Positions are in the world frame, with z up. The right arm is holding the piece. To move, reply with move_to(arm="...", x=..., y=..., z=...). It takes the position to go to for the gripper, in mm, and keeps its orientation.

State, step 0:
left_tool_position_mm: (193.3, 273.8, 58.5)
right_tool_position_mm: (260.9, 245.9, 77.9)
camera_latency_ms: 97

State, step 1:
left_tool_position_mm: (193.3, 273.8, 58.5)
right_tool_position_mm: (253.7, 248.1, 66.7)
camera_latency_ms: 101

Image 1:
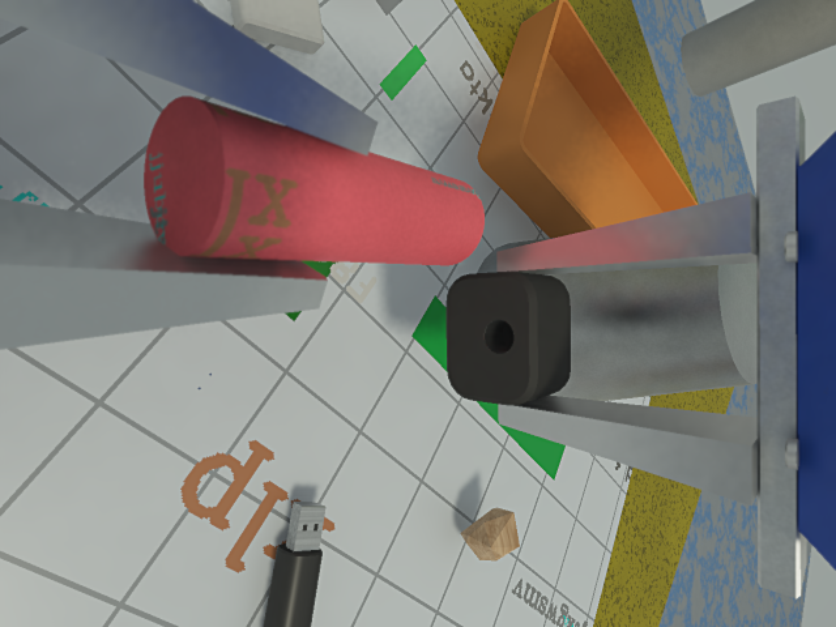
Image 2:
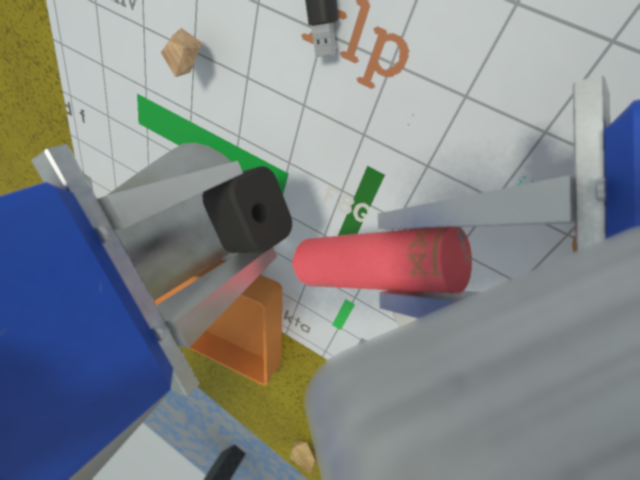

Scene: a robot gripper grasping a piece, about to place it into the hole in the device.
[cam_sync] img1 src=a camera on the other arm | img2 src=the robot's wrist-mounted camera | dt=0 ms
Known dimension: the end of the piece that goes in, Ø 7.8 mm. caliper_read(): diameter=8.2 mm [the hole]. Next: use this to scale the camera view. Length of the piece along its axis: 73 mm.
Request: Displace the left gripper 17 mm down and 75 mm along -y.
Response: move_to(arm="left", x=193.3, y=198.8, z=41.5)
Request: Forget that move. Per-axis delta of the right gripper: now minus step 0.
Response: (-7.2, 2.2, -11.2)
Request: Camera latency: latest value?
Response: 101 ms
